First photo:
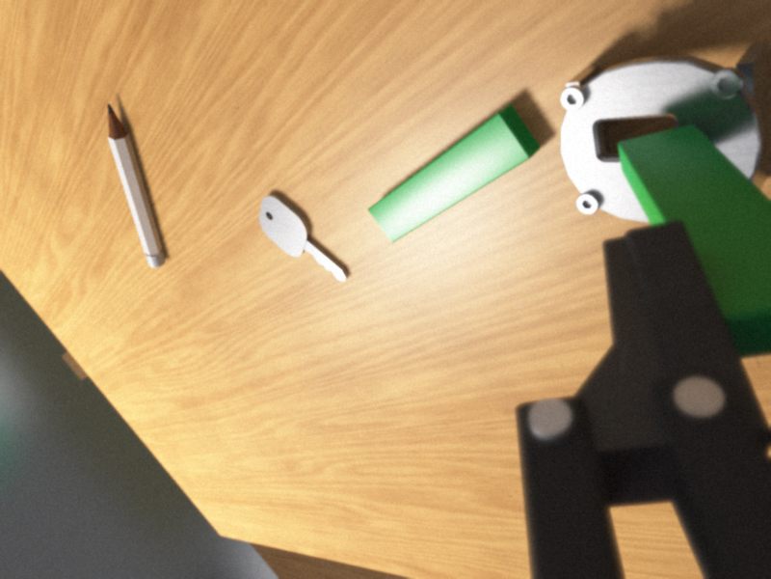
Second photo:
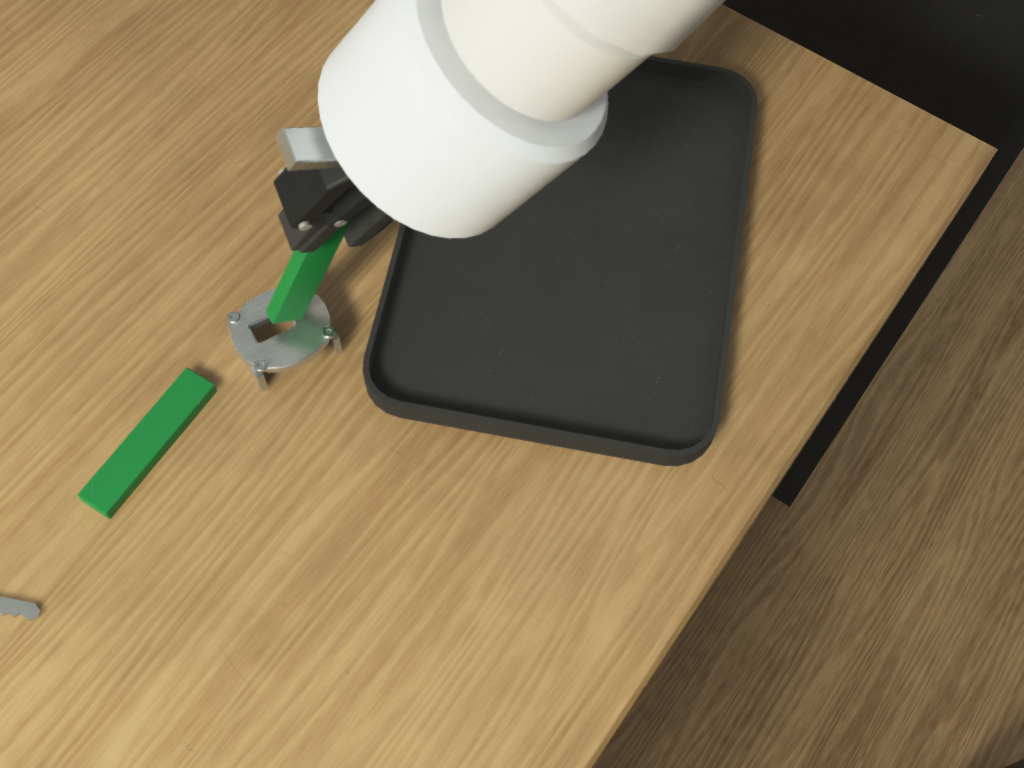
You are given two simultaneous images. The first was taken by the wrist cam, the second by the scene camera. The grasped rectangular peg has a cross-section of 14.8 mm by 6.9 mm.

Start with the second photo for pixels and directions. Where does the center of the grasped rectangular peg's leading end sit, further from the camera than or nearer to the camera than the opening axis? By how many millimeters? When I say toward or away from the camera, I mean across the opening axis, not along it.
0.6 mm further
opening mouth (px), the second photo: [271, 325]
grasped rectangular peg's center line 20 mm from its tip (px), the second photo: [299, 283]
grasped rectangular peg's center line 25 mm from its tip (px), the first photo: [689, 192]
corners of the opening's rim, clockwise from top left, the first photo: [594, 122], [674, 117], [676, 157], [599, 159]
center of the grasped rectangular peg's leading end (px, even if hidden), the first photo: [656, 147]
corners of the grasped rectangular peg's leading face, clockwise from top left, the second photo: [266, 313], [294, 308], [301, 319], [272, 323]

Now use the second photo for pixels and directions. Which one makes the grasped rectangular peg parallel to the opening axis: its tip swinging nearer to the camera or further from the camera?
further

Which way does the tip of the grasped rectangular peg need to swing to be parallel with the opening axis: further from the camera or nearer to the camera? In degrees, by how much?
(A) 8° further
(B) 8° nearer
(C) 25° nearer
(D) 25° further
A

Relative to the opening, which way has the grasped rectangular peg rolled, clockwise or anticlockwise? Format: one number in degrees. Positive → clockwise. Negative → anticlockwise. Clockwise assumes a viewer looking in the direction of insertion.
-1
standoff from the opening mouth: 3.6 mm

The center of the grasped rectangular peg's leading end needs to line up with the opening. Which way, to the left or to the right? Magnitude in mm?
5.6 mm left
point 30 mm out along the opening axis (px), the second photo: [260, 287]
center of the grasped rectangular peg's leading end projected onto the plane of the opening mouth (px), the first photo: [661, 141]
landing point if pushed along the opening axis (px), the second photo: [284, 320]
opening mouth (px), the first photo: [634, 139]
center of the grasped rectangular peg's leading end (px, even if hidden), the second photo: [283, 316]
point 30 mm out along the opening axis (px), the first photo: [579, 202]

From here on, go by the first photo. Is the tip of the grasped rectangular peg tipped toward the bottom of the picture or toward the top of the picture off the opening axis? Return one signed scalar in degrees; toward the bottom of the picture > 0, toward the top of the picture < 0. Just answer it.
11

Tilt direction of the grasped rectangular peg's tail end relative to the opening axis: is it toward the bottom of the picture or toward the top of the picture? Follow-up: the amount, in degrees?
11° up
